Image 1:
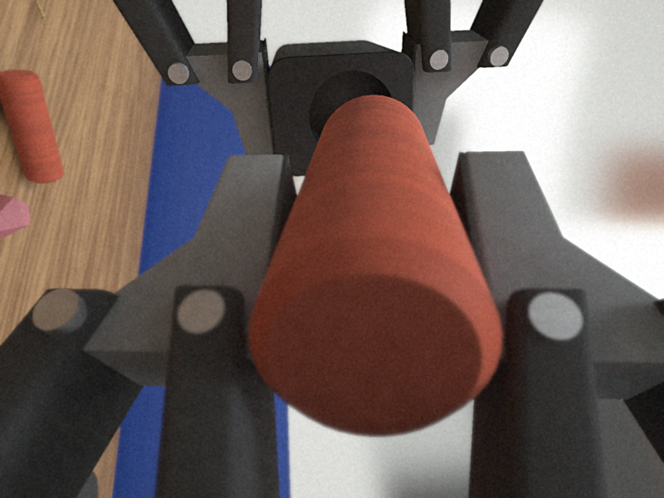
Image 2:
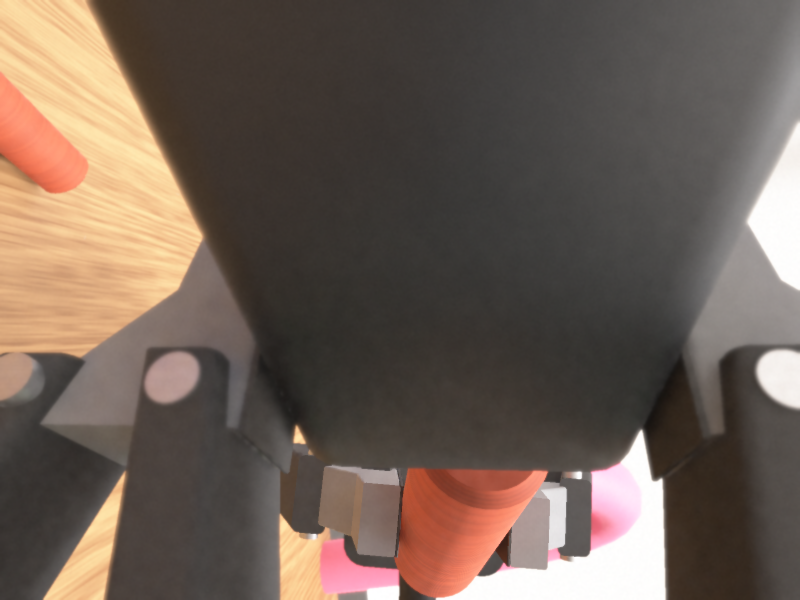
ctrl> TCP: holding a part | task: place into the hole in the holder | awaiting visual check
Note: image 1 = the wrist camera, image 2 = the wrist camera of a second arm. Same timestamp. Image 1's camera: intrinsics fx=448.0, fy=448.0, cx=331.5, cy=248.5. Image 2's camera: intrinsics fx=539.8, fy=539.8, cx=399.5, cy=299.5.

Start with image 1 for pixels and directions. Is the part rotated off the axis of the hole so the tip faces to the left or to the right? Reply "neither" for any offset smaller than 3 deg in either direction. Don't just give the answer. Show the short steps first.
Tip at (372, 147)
50 mm back along its center line: (372, 273)
If it were straight, that would be at (445, 266)
The difference has a component of 71.6 px to the left
At about 8.85 px/mm, that's 71.6 / 8.85 = 8.1 mm
Its back end leans asin(8.1 / 50) = 9° that way, so its tip points to the right
So: right

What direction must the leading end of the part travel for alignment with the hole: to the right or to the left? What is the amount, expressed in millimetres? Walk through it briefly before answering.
Tip at (372, 147), hole at (352, 116)
Gap along the axis ≈ 24.3 mm
Pushed straight in, it lands at (356, 122)
Its miss has a component of 4.7 px to the right
Scale that way ≈ 3.88 px/mm
Offset = 4.7 / 3.88 = 1.2 mm
So: 1.2 mm left

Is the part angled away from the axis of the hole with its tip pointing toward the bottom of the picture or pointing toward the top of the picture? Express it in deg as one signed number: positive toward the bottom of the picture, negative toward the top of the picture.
-1

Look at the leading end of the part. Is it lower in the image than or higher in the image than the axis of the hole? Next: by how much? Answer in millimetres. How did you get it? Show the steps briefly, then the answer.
Tip at (372, 147), hole at (352, 116)
Gap along the axis ≈ 24.3 mm
Pushed straight in, it lands at (356, 122)
Its miss has a component of 5.8 px toward the bottom of the picture
Scale that way ≈ 3.98 px/mm
Offset = 5.8 / 3.98 = 1.5 mm
So: 1.5 mm lower
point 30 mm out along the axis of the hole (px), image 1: (371, 147)
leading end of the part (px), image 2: (485, 435)
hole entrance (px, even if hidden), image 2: (481, 354)
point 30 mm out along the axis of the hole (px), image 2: (477, 459)
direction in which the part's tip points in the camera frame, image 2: [0.07, -0.64, -0.77]
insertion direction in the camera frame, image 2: [-0.09, -0.65, -0.75]
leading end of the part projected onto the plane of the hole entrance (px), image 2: (490, 344)
